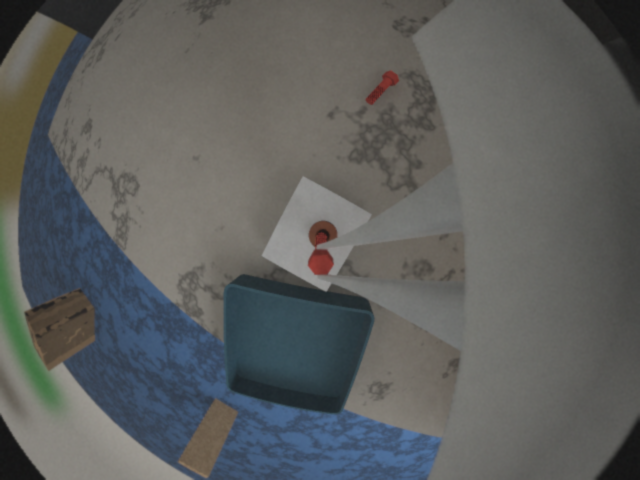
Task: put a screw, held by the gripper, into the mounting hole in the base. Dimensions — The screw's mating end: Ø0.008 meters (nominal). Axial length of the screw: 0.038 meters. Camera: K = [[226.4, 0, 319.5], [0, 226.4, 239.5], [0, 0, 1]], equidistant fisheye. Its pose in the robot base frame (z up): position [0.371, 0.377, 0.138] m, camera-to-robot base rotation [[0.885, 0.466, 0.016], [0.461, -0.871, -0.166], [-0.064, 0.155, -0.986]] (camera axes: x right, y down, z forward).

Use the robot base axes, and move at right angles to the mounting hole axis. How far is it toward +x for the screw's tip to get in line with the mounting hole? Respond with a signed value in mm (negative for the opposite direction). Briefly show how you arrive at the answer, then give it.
Move to the right ≈ 1.0 mm, along [0.89, 0.46, 0.00]
Move toward the bottom of the picture ≈ -1.1 mm, along [0.46, -0.89, 0.00]
x: 1.0 × 0.89 + -1.1 × 0.46 = 0.4 mm
=> +0.4
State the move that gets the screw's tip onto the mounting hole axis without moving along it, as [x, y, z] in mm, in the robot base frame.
[0.4, 1.4, 0.0]
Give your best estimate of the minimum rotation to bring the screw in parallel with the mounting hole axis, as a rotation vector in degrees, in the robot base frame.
[-12, -10, 0]
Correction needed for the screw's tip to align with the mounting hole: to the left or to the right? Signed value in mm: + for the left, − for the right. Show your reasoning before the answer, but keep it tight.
Leading end at x=321, y=237, mounting hole at x=323, y=235
Gap along the axis ≈ 3.3 mm
Pushed straight in, it lands at x=321, y=237
Its miss has a component of 1.4 px to the left
Scale that way ≈ 1.41 px/mm
Offset = 1.4 / 1.41 = 1.0 mm
=> -1.0
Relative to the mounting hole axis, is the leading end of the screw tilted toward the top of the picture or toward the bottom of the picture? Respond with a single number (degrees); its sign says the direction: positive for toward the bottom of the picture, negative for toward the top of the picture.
-15
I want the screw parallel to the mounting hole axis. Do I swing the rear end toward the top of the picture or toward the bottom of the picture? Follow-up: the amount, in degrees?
15° up
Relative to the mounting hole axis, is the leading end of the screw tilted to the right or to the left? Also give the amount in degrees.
3° left
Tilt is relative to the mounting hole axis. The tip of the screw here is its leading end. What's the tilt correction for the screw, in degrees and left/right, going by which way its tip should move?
3° right
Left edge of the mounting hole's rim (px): x=316, y=235
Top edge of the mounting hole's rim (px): x=323, y=229
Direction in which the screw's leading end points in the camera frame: [0.02, -0.41, 0.91]
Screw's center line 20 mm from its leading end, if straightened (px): x=319, y=242
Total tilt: 16°
